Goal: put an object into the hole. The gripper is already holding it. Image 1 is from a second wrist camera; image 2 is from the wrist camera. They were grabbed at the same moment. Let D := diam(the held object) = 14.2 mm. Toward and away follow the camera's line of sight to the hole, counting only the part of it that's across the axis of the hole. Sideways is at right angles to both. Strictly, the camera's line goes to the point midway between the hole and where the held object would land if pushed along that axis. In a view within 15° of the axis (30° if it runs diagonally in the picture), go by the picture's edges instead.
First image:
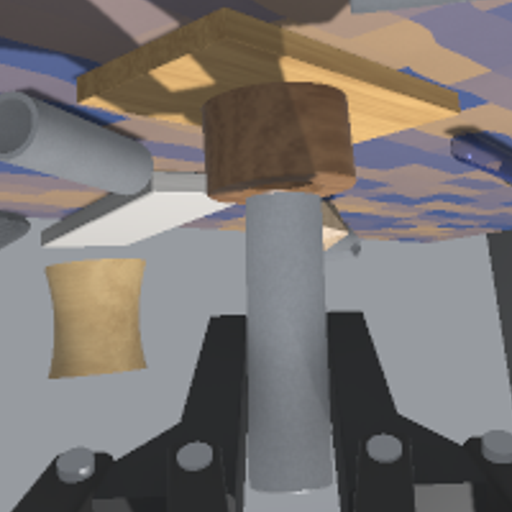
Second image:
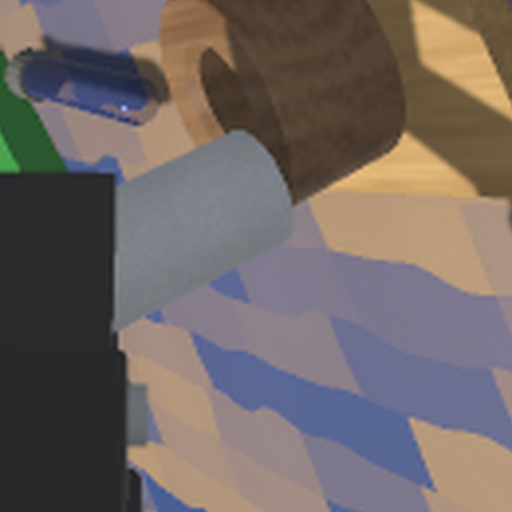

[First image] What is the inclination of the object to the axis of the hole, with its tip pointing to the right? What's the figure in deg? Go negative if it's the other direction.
3
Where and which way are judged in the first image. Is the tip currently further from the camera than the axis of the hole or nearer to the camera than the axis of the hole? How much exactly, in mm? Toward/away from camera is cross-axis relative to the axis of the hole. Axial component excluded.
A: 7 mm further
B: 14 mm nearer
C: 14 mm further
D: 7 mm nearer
B
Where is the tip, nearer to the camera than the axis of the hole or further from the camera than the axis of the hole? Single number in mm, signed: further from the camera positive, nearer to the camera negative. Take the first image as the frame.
-14
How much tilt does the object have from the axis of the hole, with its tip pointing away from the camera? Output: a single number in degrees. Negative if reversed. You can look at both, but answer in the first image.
1
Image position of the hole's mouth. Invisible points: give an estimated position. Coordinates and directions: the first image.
(282, 190)
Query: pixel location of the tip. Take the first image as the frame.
(283, 199)
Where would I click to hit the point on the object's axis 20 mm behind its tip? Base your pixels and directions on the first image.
(286, 309)
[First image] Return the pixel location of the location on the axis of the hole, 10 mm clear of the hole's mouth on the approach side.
(286, 239)
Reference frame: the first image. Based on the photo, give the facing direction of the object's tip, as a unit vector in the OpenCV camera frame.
[-0.04, -0.96, 0.27]
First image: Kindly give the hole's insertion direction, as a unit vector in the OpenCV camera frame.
[-0.10, -0.96, 0.26]
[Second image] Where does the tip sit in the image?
(257, 186)
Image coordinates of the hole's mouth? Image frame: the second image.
(220, 104)
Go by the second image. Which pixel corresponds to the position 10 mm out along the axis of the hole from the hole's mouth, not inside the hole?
(157, 136)
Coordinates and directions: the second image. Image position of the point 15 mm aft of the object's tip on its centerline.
(155, 237)
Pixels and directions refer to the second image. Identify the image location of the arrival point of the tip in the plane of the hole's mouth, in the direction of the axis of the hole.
(285, 171)
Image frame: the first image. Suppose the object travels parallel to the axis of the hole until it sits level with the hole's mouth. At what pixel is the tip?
(281, 177)
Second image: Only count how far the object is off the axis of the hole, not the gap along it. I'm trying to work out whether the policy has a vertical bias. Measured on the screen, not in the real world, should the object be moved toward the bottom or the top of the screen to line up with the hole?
Top
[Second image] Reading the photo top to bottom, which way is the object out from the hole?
Toward the bottom
